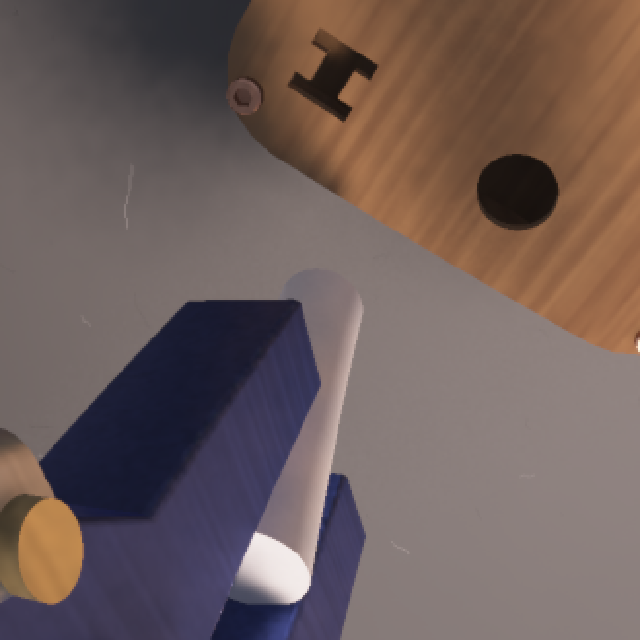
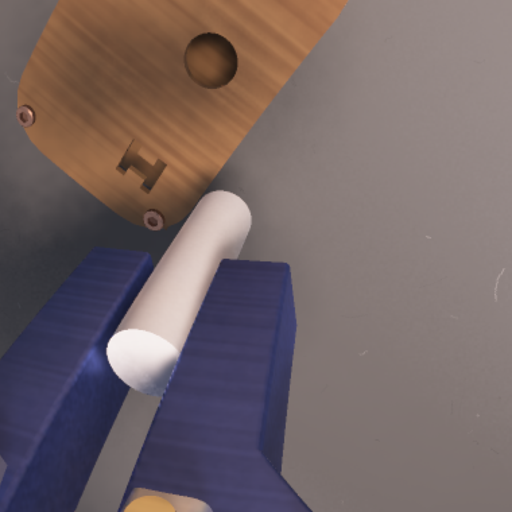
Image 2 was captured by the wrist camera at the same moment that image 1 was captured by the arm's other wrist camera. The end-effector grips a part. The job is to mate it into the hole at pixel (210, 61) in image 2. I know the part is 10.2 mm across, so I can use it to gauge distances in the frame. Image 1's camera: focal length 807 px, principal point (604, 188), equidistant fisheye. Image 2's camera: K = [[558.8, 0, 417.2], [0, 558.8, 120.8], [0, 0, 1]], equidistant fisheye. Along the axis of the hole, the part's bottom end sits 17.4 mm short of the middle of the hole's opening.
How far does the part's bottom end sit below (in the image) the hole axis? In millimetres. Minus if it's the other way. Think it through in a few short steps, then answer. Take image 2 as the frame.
Tip at (223, 217), hole at (210, 61)
Gap along the axis ≈ 17.4 mm
Pushed straight in, it lands at (245, 176)
Its miss has a component of 117.0 px toward the bottom of the picture
Scale that way ≈ 4.85 px/mm
Offset = 117.0 / 4.85 = 24.1 mm
Final answer: 24.1

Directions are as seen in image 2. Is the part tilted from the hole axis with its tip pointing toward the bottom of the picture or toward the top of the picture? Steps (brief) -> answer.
Tip at (223, 217)
30 mm back along its center line: (172, 314)
If it were straight, that would be at (168, 324)
The difference has a component of 10.4 px toward the top of the picture
At about 6.17 px/mm, that's 10.4 / 6.17 = 1.7 mm
Its rear end leans asin(1.7 / 30) = 3° that way, so its tip points toward the bottom of the picture
Final answer: down

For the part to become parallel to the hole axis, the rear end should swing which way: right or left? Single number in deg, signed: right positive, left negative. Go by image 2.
-2
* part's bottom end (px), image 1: (321, 305)
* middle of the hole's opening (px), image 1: (517, 192)
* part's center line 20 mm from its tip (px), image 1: (289, 412)
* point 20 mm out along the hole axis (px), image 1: (513, 264)
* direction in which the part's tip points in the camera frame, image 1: [-0.13, -0.41, 0.90]
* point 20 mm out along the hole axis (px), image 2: (173, 89)
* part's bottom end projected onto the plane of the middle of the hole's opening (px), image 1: (350, 240)
